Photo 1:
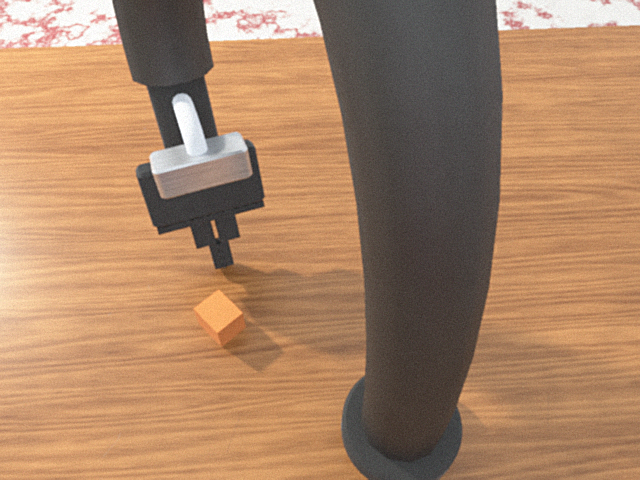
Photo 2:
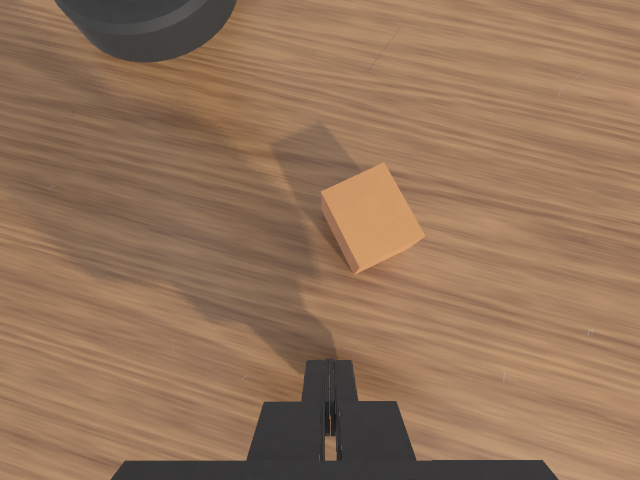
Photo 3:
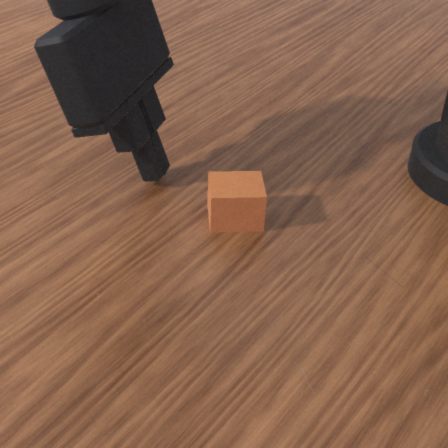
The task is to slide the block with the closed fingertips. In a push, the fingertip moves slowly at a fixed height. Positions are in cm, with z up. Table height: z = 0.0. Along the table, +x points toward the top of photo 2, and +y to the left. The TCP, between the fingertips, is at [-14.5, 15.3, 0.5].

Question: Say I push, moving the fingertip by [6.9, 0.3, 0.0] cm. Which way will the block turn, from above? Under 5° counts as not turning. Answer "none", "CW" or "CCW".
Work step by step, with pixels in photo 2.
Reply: The push goes from [329, 372] to [322, 205].
In photo 2, it goes mostly up.
The center of mass is at [368, 222]. Projected to the push's height, it's at [365, 226].
The push's line passes left of the center of mass.
Pushing up, left of the center of mass, turns it clockwise.
Answer: CW
